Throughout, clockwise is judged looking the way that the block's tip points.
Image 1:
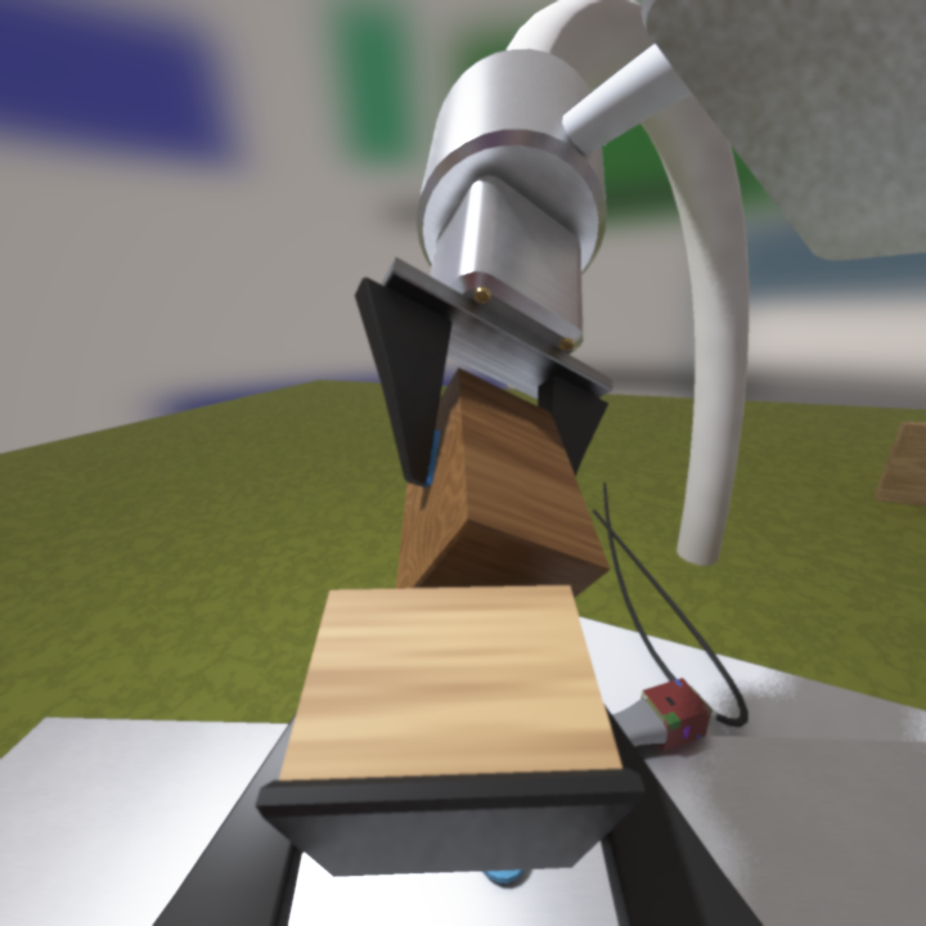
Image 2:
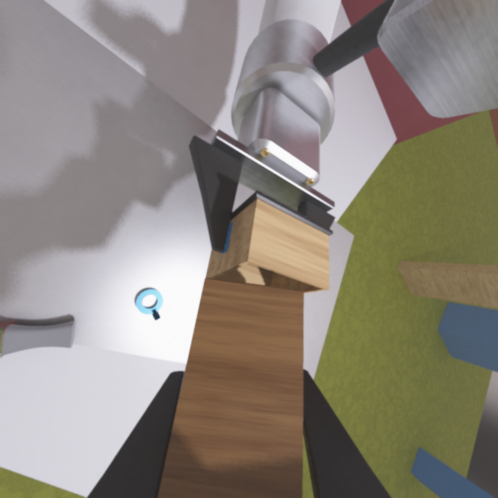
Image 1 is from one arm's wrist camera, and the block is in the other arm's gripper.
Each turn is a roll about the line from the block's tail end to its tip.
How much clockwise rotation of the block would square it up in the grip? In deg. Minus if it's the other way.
-1.7
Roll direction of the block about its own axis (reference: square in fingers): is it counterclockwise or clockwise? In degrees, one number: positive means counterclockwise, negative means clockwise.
-1.7
